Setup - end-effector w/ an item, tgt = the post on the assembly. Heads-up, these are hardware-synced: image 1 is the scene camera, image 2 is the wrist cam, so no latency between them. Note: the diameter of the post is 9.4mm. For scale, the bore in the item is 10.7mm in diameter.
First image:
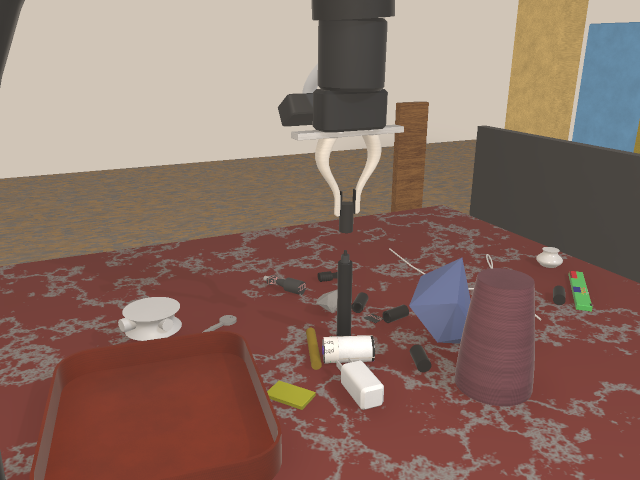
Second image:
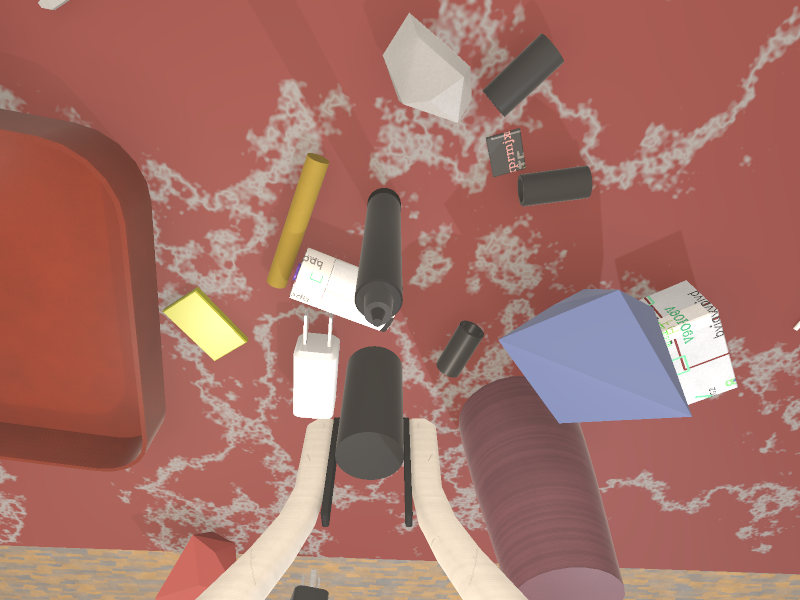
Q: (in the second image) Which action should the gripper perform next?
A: It's lined up and straight, so guide it straight on.
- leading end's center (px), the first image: (345, 231)
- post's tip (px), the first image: (345, 250)
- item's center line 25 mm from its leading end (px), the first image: (346, 207)
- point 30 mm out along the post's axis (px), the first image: (346, 222)
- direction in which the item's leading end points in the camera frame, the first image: [0.00, 0.94, 0.33]
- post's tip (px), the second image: (377, 322)
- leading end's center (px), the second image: (374, 367)
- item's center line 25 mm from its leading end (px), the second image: (370, 441)
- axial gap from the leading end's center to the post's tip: 0.021 m
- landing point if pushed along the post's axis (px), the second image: (377, 323)
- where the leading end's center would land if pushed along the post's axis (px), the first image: (345, 250)
